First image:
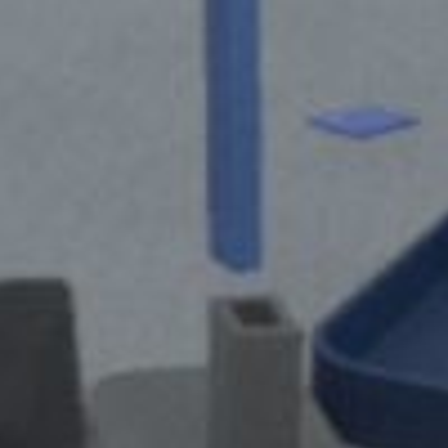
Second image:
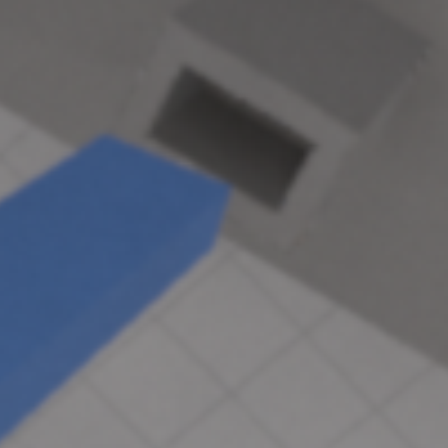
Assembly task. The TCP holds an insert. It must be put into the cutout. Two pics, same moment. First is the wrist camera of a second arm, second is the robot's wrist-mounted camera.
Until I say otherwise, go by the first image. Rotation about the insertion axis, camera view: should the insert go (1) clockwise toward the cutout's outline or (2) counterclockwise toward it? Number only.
1

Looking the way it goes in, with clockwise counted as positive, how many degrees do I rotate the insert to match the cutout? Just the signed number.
+10

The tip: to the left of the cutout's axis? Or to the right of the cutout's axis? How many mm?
3.7 mm left

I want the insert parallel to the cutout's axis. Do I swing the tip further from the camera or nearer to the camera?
further

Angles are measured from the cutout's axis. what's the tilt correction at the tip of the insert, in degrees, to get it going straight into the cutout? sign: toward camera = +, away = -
-3°

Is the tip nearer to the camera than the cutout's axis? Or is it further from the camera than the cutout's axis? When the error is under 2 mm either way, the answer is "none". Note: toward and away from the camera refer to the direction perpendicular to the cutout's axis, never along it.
none
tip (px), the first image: [234, 264]
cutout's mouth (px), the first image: [255, 312]
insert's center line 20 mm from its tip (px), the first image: [233, 151]
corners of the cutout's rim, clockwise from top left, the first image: [227, 301], [266, 298], [283, 324], [243, 327]
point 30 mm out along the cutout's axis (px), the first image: [259, 146]
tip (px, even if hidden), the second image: [161, 190]
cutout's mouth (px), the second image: [230, 140]
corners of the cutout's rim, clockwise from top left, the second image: [183, 65], [314, 145], [275, 213], [145, 136]
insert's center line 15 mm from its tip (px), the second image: [88, 245]
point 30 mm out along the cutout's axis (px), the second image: [116, 253]
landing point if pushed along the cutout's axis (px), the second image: [191, 161]
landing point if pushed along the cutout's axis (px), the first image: [233, 309]

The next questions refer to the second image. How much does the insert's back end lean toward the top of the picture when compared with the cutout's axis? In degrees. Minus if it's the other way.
1

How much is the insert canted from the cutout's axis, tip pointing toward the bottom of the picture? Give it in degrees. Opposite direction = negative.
1
